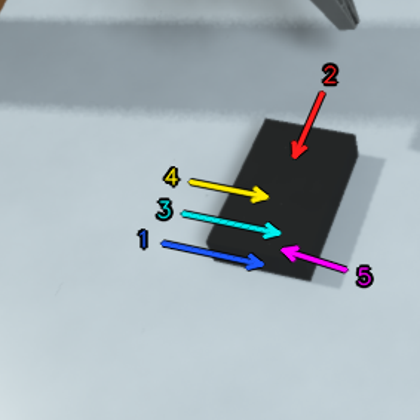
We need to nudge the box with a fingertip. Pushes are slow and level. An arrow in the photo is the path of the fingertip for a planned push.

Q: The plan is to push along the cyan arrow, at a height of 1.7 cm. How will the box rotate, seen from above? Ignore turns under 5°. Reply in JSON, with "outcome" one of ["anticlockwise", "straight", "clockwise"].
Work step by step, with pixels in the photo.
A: The push goes from [183, 213] to [277, 233].
In the photo, it goes mostly right.
The center of mass is at [286, 195]. Projected to the push's height, it's at [285, 190].
The push's line passes below the center of mass.
Pushing right, below the center of mass, turns it counterclockwise.
Answer: {"outcome": "anticlockwise"}
